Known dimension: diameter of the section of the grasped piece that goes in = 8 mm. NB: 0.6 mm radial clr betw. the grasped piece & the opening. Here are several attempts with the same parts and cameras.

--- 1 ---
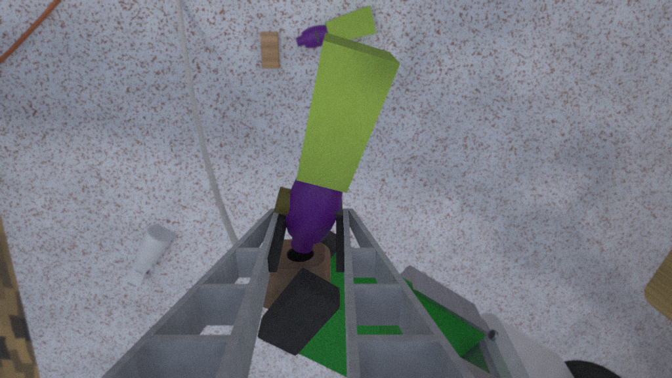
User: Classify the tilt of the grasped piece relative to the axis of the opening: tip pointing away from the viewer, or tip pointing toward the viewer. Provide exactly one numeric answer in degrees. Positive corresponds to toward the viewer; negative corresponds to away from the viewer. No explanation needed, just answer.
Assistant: -2.6

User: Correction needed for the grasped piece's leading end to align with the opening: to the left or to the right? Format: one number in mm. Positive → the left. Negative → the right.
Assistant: +0.5

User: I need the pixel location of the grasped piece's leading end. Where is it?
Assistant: (301, 246)

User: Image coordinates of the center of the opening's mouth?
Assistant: (300, 253)

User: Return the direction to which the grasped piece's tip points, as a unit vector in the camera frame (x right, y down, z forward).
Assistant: [-0.27, 0.86, 0.42]

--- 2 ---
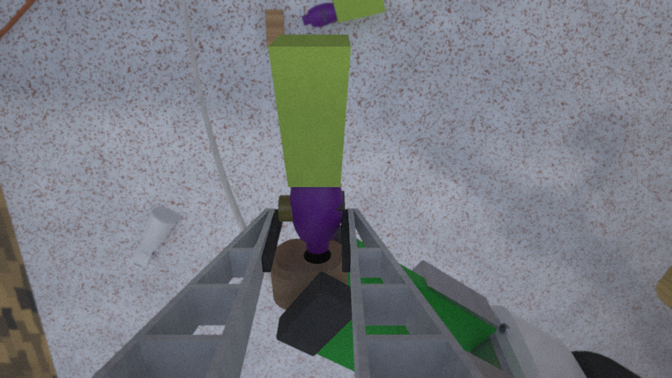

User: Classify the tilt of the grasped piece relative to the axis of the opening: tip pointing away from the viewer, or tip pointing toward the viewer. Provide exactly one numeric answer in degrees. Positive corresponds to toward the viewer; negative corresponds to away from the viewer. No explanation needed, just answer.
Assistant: +0.8

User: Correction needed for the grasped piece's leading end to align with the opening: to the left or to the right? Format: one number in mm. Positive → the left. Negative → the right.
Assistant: +0.1

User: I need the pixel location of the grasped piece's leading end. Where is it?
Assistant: (317, 247)

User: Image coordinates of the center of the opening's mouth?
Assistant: (317, 254)

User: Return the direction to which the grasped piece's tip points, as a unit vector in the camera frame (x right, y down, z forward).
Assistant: [0.00, 0.88, 0.48]

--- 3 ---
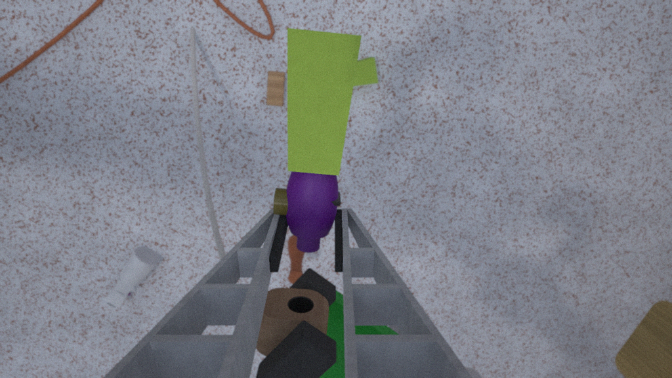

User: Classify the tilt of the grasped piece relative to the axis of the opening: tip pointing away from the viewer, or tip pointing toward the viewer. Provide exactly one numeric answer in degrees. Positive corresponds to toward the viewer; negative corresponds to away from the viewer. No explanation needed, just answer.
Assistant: +5.9

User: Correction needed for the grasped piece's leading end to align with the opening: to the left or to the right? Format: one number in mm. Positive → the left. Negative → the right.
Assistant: +1.1

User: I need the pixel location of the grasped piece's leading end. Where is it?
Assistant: (308, 247)

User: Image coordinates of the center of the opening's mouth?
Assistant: (300, 304)

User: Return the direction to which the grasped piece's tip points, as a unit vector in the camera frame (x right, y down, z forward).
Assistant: [-0.09, 0.96, 0.27]

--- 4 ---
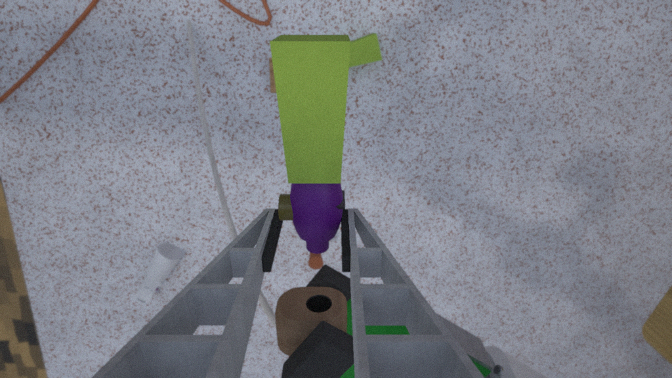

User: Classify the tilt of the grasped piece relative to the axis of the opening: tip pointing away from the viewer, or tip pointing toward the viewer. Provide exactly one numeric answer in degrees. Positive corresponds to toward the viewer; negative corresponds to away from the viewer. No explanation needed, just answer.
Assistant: 0.0

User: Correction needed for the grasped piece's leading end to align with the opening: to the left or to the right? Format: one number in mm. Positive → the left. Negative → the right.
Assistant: 0.0

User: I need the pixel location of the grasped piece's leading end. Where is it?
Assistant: (317, 247)

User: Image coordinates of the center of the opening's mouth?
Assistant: (318, 303)

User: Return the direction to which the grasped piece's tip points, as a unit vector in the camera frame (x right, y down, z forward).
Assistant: [0.00, 0.90, 0.43]

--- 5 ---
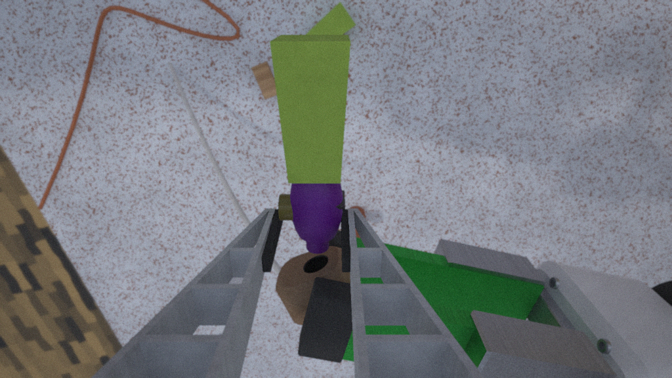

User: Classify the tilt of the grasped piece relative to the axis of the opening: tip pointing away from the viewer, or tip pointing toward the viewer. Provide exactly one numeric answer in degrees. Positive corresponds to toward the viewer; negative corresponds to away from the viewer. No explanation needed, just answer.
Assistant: -7.1

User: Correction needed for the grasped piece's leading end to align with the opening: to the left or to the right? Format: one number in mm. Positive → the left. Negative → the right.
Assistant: +3.1

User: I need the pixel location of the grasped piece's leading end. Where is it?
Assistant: (317, 247)

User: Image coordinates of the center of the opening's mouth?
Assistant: (315, 263)

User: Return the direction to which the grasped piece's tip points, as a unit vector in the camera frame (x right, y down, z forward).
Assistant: [0.00, 0.90, 0.43]

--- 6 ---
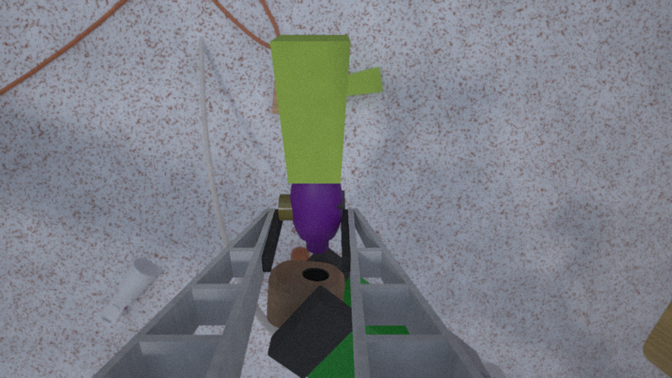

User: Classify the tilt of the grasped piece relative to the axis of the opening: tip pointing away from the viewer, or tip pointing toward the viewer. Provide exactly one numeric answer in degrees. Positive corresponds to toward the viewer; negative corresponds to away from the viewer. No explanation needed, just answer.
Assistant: -8.8

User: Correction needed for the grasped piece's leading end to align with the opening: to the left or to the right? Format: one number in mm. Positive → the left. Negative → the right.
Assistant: -0.2

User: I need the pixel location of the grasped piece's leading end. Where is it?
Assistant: (317, 247)

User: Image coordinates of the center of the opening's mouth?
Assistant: (315, 274)

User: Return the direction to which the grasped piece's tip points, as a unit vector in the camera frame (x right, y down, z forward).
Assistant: [0.00, 0.90, 0.43]

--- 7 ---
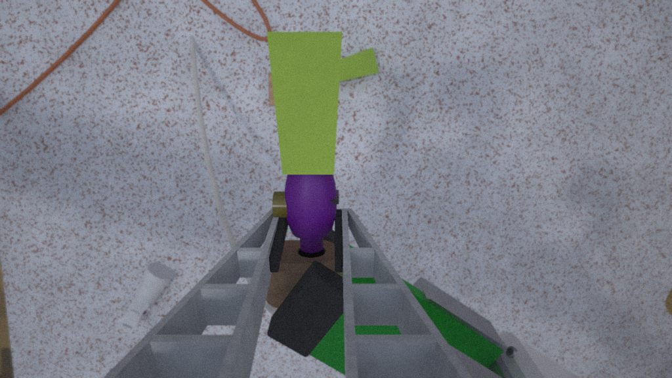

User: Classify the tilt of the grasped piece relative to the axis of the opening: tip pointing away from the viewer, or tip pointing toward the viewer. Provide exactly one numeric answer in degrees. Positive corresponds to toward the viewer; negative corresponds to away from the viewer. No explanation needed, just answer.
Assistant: 0.0

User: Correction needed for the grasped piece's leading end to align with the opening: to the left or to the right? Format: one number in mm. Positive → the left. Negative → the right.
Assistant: 0.0

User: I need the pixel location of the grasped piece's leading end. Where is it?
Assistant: (311, 247)

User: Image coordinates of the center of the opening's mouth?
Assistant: (311, 251)

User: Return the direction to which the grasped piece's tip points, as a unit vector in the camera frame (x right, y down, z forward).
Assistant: [0.00, 0.96, 0.29]

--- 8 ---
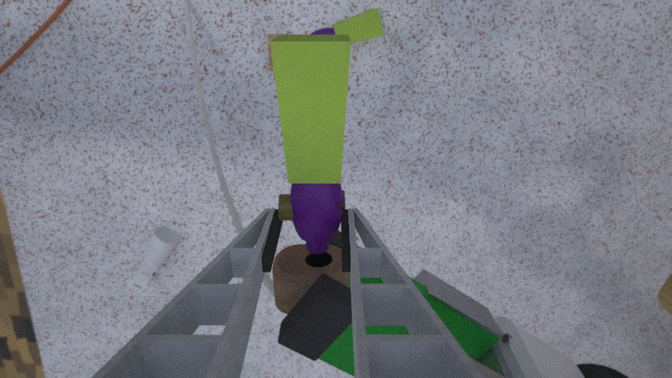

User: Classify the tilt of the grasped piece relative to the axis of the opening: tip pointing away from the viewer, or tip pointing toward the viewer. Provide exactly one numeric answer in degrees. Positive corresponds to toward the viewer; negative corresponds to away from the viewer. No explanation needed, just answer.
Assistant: 0.0

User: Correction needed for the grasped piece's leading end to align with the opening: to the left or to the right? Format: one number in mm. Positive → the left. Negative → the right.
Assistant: -0.4

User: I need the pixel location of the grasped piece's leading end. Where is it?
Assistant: (317, 247)

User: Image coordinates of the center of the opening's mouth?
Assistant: (318, 259)

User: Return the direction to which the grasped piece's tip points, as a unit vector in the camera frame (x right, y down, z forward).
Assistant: [0.00, 0.90, 0.43]
